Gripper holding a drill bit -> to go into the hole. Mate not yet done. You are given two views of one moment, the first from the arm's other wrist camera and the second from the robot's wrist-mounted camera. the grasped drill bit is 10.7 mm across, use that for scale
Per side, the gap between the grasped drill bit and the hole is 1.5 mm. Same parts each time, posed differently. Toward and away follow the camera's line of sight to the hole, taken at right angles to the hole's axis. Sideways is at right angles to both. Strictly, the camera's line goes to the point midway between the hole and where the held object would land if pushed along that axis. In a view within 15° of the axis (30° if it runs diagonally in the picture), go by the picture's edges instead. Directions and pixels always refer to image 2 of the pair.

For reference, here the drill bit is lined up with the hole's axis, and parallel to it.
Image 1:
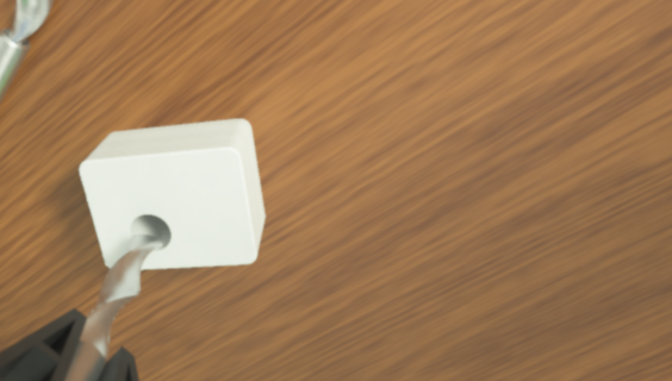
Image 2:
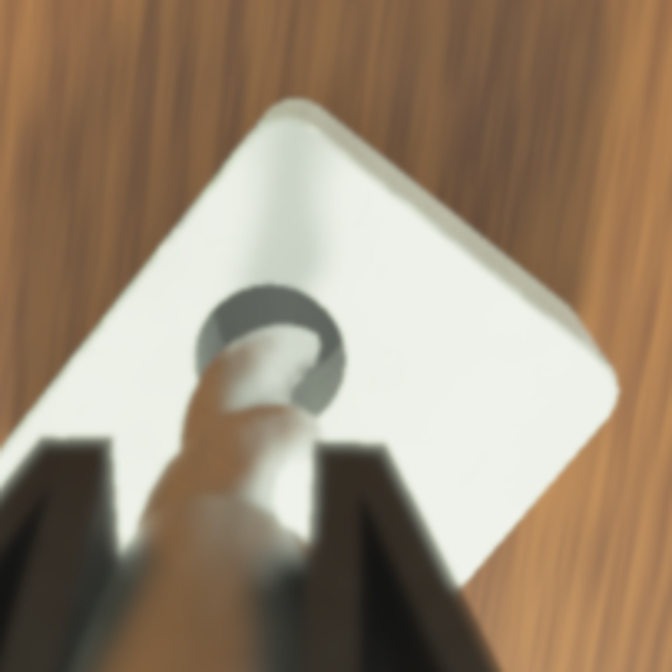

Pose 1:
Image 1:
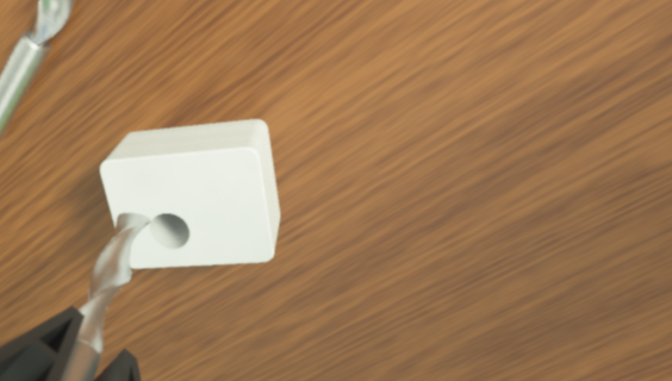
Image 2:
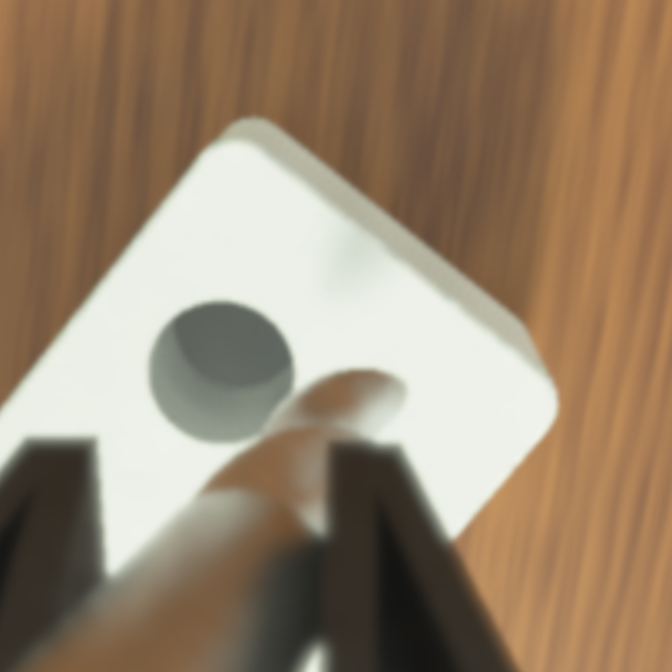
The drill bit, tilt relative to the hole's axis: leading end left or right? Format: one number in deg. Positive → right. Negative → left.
+7
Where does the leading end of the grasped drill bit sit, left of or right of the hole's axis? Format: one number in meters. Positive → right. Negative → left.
+0.0124
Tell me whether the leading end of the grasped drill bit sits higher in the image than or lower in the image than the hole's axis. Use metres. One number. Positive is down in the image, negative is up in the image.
+0.0014
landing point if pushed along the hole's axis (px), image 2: (356,389)

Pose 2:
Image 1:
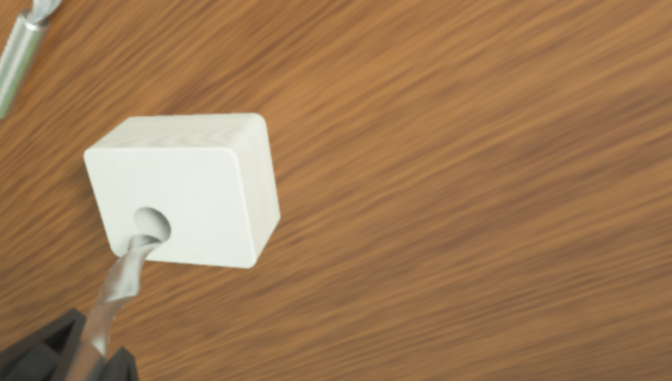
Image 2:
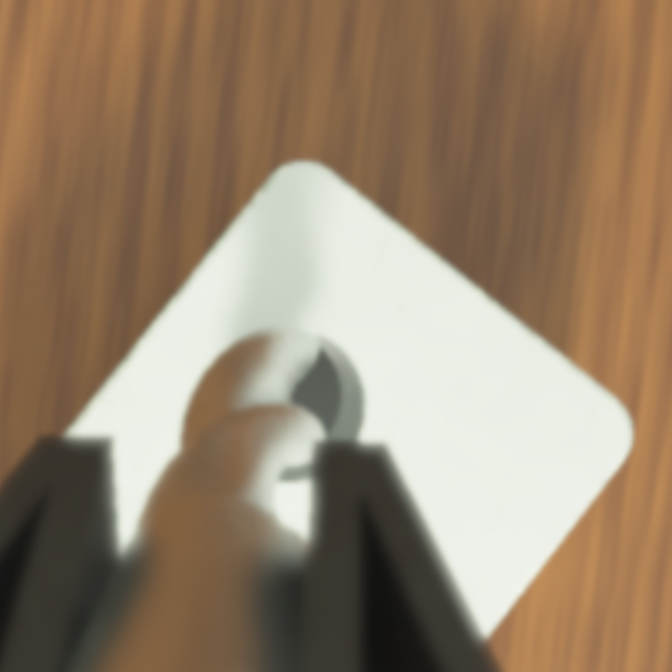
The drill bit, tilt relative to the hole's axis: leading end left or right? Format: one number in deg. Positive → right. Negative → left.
+6
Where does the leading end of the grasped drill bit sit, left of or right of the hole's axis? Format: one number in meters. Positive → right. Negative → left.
-0.0021
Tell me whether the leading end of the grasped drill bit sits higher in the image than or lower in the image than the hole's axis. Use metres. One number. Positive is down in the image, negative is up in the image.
-0.0030
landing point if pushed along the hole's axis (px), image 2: (264,371)

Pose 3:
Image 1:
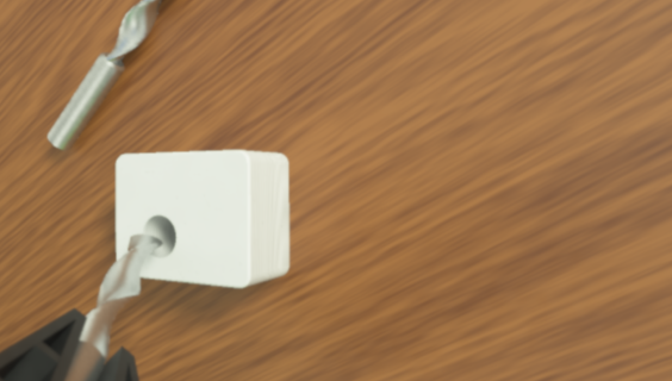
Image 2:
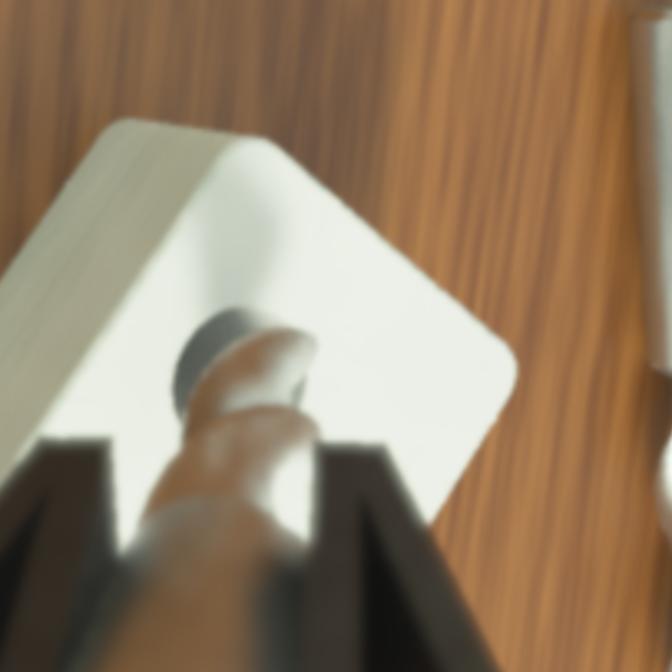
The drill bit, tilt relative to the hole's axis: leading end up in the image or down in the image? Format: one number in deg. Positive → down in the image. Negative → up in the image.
-13
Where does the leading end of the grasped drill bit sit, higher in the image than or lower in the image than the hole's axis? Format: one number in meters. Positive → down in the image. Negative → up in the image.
-0.0017
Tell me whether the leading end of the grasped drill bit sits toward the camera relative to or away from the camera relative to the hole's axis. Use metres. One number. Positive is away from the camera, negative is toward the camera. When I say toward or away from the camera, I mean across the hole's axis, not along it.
-0.0008
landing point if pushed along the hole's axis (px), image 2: (240,362)

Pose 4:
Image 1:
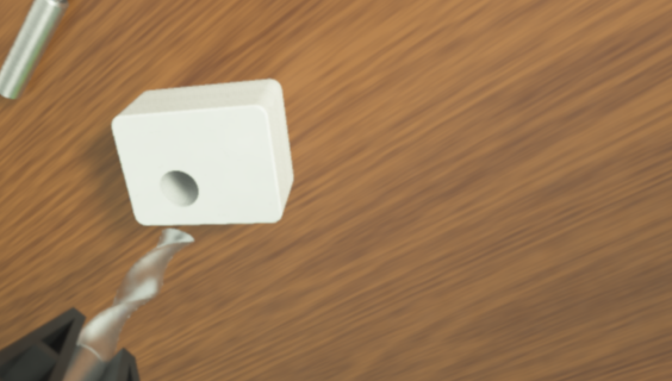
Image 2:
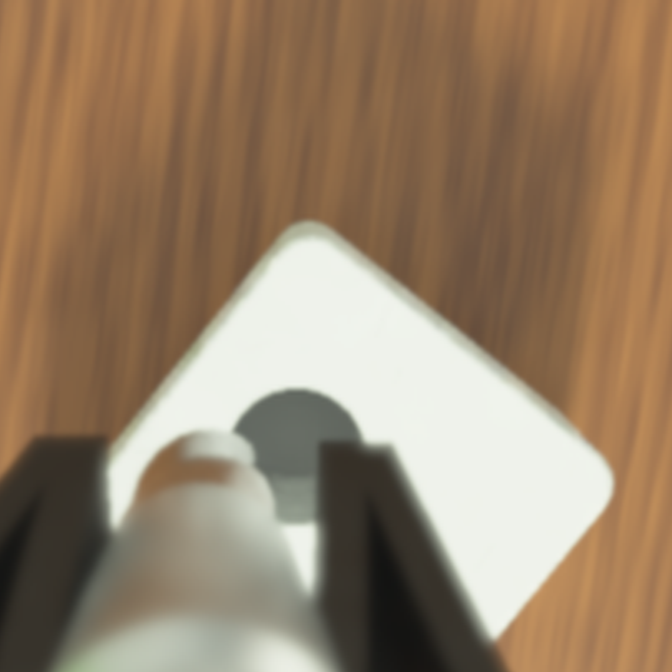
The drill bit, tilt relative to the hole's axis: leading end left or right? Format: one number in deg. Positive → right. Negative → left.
-3
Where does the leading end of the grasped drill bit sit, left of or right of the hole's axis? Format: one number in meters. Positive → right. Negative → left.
-0.0082
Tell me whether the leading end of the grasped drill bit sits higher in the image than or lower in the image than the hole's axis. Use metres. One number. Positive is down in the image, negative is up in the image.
-0.0012
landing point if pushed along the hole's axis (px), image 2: (212,445)

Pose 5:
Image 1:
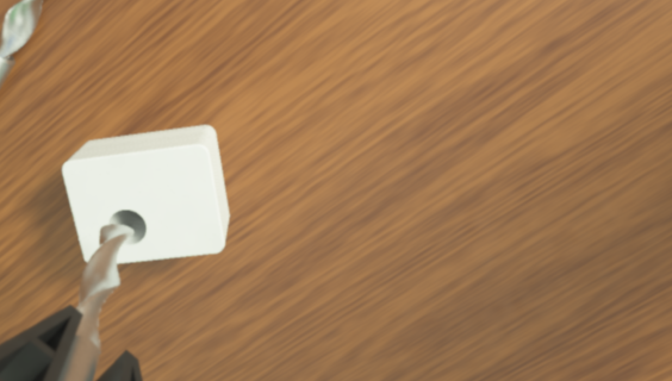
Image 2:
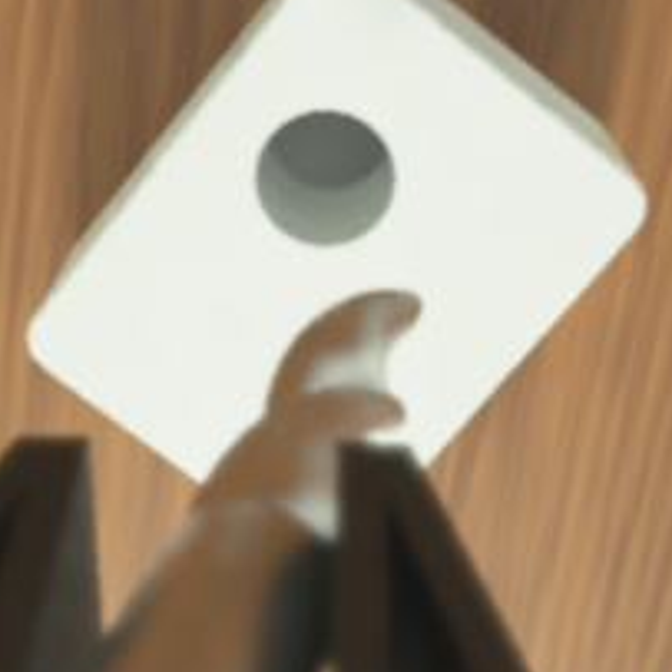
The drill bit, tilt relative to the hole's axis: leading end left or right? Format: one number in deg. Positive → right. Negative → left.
+7
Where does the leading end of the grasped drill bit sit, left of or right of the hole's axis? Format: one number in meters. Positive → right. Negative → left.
+0.0046
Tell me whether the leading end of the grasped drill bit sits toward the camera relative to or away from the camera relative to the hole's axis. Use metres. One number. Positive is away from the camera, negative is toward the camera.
+0.0077
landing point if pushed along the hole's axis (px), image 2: (369,257)
